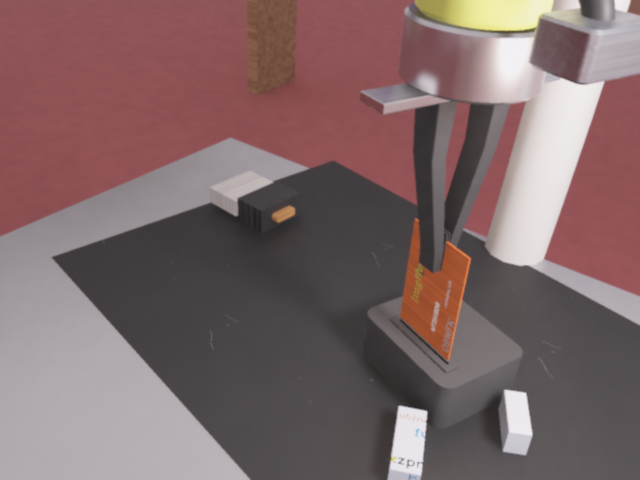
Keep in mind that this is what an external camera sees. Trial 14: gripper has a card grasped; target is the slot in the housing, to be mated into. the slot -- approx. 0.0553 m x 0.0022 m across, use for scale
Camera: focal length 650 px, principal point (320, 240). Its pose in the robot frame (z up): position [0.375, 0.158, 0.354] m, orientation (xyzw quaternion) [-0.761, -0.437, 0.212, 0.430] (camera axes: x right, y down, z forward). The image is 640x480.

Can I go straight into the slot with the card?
Yes. It's lined up and straight, so slide it straight in.
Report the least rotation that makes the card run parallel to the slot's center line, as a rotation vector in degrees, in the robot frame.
[0, 0, 0]
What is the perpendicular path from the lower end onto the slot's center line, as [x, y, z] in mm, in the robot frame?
[0.0, 0.0, 0.0]
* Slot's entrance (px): (422, 340)
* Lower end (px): (423, 337)
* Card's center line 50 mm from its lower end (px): (433, 282)
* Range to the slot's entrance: 48.3 cm
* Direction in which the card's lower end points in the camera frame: [-0.05, 0.84, 0.54]
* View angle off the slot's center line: 50°
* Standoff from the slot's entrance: 2.8 mm
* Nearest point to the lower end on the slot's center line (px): (423, 337)
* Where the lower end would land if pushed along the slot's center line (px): (422, 340)
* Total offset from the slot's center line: 0.0 mm
